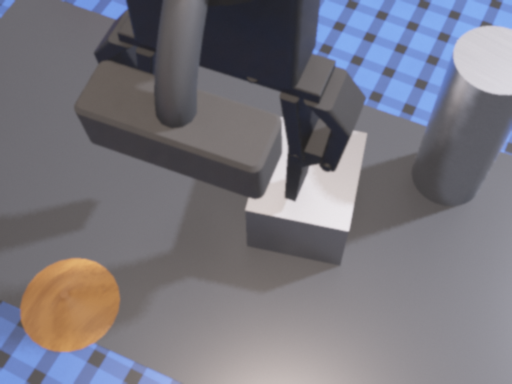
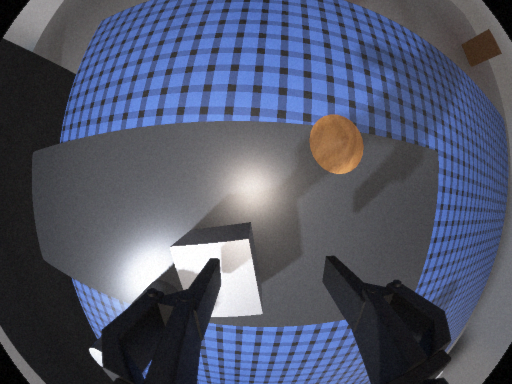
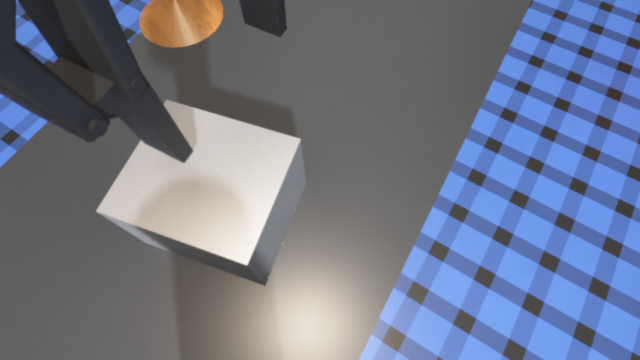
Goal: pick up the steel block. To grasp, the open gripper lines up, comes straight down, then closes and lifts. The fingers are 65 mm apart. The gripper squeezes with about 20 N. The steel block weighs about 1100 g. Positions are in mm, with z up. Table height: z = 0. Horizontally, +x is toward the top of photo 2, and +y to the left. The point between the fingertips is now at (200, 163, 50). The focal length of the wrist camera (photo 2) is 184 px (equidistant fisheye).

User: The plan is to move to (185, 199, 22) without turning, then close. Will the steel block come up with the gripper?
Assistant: Yes

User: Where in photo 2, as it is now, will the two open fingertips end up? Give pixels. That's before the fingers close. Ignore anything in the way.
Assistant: (185, 267) and (265, 271)

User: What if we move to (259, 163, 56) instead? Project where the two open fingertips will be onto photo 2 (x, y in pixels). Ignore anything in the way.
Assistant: (214, 175) and (335, 175)

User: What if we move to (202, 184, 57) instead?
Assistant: (184, 271) and (294, 274)

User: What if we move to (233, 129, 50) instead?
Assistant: (277, 222) and (374, 218)

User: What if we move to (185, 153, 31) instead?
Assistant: (240, 278) and (326, 275)
